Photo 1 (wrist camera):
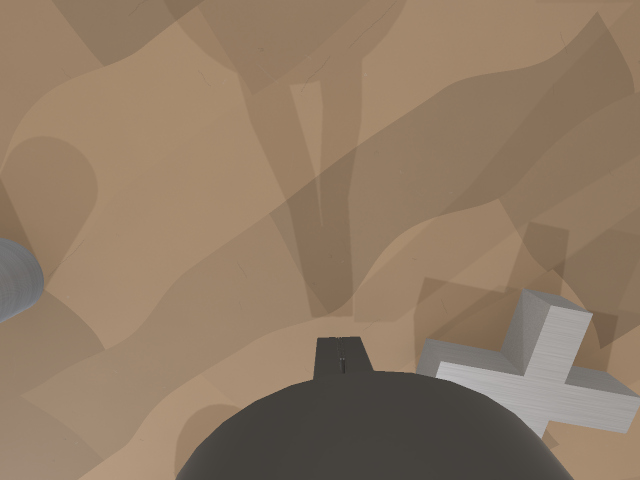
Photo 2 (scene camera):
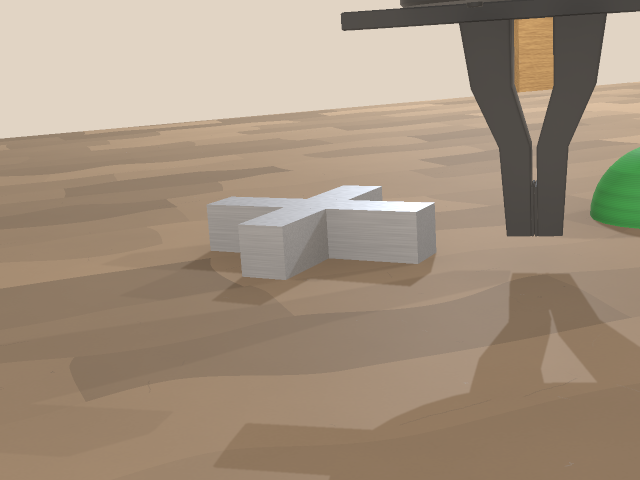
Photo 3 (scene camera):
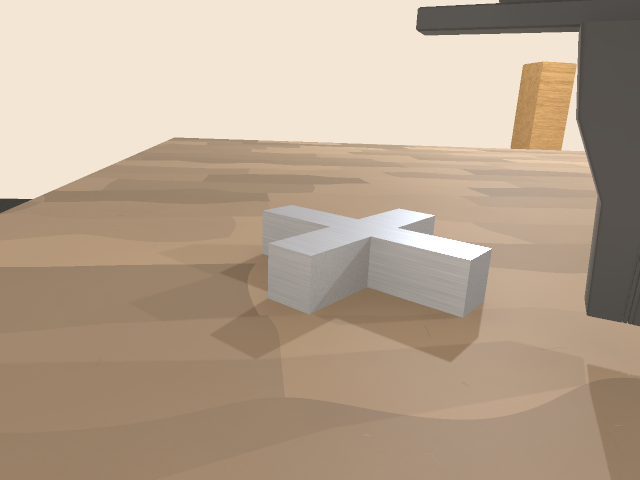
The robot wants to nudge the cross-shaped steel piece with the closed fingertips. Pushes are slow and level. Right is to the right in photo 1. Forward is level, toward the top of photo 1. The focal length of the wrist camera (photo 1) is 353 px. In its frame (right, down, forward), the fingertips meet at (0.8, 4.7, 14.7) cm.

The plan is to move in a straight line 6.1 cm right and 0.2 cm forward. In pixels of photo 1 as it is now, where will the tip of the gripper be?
(483, 346)

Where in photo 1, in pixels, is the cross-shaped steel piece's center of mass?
(523, 384)

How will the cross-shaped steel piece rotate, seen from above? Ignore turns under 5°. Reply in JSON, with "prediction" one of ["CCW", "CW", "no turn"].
{"prediction": "CW"}
